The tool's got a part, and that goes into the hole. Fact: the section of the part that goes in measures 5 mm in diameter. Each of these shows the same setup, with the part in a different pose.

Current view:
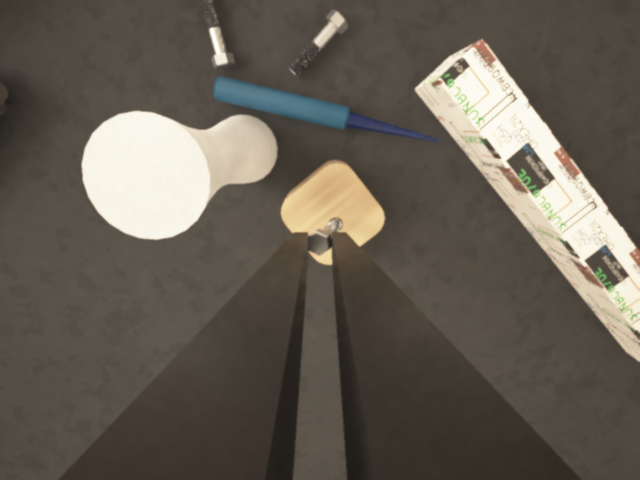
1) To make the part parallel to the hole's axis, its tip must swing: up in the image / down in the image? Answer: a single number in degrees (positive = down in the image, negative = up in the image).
0

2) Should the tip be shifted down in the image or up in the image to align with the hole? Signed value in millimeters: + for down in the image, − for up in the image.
+1.7

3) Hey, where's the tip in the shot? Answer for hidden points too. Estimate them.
(336, 224)

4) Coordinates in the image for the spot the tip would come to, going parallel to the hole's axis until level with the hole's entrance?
(335, 220)

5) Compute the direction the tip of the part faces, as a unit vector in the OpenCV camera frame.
[0.26, -0.27, 0.93]

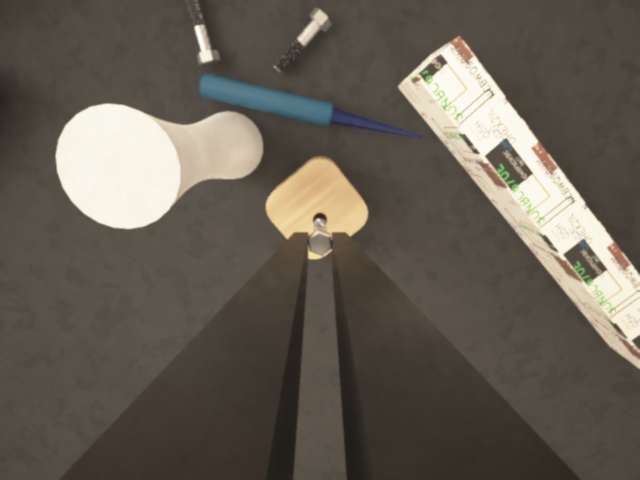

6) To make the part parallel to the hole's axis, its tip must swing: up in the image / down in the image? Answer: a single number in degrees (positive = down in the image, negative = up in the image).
0

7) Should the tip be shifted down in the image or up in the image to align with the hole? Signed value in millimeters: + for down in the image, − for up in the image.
0.0

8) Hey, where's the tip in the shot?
(320, 224)

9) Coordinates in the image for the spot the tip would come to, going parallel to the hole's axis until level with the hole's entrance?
(320, 219)

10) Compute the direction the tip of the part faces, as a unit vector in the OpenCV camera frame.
[0.00, -0.27, 0.96]

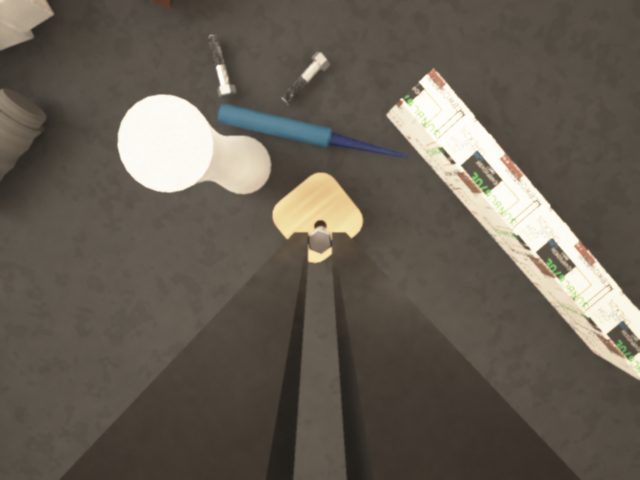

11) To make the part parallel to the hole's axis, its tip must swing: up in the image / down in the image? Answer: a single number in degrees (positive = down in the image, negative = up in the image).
0

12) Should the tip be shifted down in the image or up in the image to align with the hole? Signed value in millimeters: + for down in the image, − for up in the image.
+0.5

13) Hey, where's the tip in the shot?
(320, 232)

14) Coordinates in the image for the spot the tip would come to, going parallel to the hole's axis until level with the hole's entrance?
(320, 225)

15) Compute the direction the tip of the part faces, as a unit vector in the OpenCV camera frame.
[0.01, -0.13, 0.99]

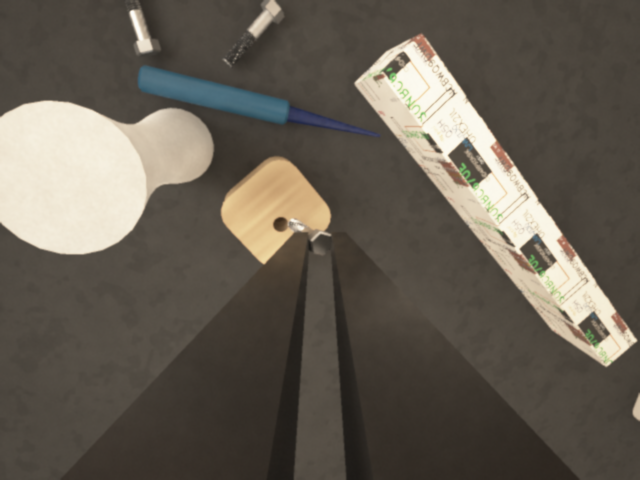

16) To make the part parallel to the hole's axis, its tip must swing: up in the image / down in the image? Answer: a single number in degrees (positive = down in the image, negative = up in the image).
+1

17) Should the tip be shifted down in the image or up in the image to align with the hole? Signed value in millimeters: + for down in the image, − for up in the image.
+0.1

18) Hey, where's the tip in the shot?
(293, 224)

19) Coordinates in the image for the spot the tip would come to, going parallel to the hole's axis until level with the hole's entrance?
(293, 223)

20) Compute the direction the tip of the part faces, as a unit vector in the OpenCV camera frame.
[-0.40, -0.27, 0.87]

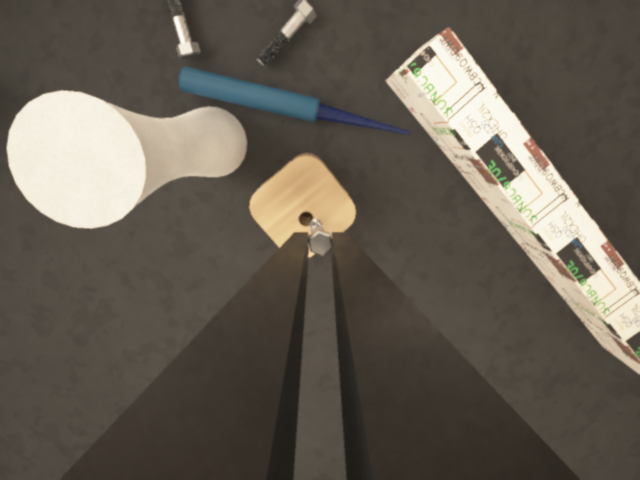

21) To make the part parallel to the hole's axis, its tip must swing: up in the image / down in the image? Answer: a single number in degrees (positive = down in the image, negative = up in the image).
0

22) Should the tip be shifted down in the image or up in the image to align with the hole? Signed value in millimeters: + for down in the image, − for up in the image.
-1.8

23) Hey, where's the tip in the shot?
(315, 224)

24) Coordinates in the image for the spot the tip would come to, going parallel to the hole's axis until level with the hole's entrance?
(315, 223)

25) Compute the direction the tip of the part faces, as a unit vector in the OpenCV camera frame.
[-0.07, -0.27, 0.96]

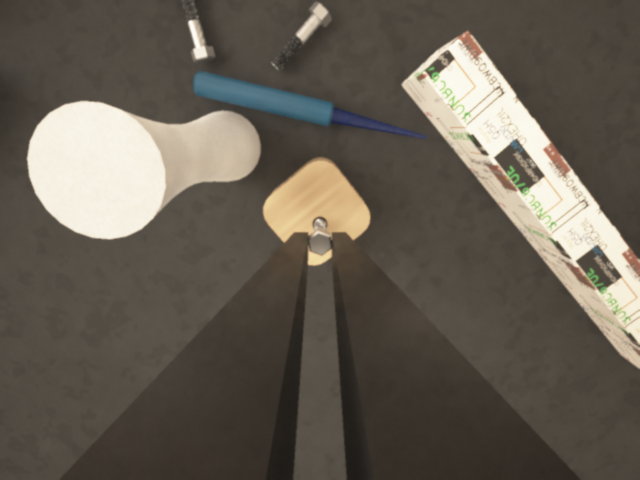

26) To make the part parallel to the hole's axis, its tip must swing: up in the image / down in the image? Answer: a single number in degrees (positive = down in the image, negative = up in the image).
0

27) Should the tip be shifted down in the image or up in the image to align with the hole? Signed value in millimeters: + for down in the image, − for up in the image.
0.0

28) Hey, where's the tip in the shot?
(320, 224)

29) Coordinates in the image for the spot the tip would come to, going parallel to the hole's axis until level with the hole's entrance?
(320, 224)

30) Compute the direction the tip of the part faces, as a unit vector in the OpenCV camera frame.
[0.00, -0.27, 0.96]

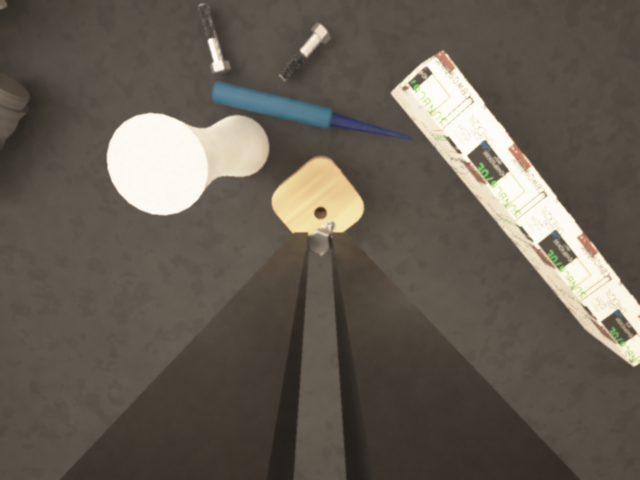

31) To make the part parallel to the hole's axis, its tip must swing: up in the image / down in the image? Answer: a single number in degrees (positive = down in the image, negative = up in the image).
-2

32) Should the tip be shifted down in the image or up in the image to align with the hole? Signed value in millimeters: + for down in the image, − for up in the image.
+0.3

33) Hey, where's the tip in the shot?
(330, 226)

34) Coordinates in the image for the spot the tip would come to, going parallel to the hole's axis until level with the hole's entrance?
(328, 212)

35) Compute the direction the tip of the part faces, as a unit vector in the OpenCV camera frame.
[0.16, -0.24, 0.96]

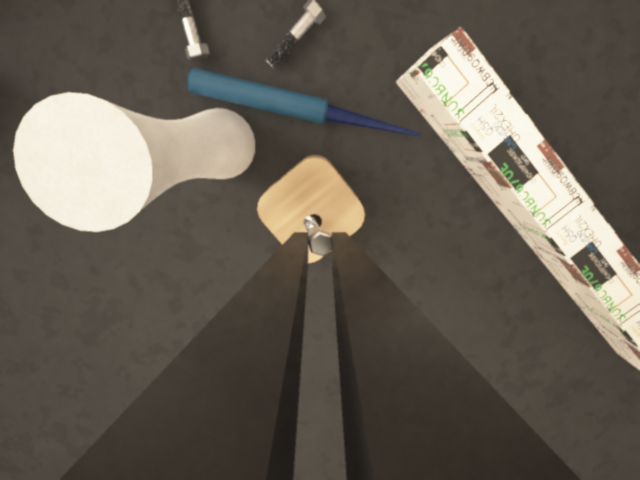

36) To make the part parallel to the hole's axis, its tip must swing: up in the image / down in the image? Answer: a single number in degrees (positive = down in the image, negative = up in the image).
+3

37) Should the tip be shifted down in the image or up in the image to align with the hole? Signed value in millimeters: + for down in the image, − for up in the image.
+0.1

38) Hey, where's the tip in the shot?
(309, 221)

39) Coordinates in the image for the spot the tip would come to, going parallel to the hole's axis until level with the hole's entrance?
(309, 221)

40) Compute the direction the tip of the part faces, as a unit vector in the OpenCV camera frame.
[-0.17, -0.32, 0.93]
